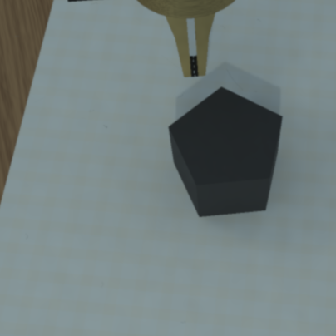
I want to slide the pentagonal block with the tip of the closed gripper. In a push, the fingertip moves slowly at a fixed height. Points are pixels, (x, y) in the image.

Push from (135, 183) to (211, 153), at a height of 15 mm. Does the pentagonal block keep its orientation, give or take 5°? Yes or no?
No
